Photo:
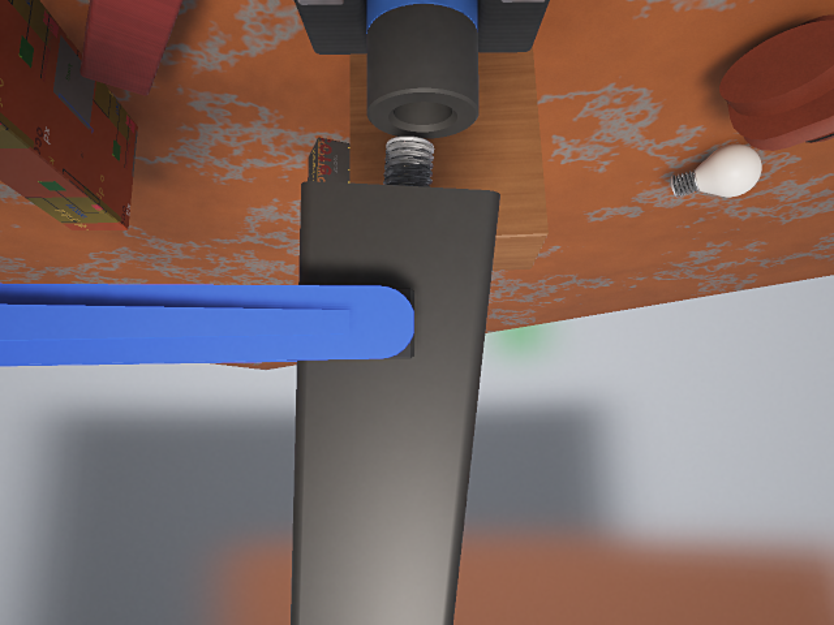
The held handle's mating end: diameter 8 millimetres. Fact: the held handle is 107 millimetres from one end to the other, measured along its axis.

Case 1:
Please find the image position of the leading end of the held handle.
[410, 145]
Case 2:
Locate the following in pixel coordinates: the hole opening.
[422, 117]
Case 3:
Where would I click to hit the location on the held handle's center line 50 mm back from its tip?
[388, 460]
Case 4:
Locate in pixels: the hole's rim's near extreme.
[423, 104]
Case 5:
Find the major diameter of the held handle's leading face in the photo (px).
48 px
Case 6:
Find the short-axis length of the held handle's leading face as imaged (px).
19 px
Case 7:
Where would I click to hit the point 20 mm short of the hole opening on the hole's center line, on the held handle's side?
[423, 248]
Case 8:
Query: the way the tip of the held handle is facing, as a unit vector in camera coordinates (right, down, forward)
[0.07, -0.99, 0.09]
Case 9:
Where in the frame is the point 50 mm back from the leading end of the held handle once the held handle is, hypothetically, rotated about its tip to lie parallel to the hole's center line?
[411, 460]
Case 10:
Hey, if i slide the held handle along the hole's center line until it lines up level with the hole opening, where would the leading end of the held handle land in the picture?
[410, 134]
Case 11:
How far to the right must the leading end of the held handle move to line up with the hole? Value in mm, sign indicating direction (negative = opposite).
+2.0
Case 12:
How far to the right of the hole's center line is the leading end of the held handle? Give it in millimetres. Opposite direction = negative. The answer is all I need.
-2.0
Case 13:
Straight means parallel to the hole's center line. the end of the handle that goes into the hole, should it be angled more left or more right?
left
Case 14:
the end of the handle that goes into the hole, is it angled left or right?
right
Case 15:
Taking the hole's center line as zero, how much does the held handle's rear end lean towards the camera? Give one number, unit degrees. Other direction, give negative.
+1
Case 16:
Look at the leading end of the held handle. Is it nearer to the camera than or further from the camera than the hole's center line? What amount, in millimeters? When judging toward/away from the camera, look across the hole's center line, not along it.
further, 6.0 mm
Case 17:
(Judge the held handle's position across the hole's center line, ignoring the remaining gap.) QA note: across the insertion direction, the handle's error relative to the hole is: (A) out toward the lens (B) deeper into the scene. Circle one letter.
B
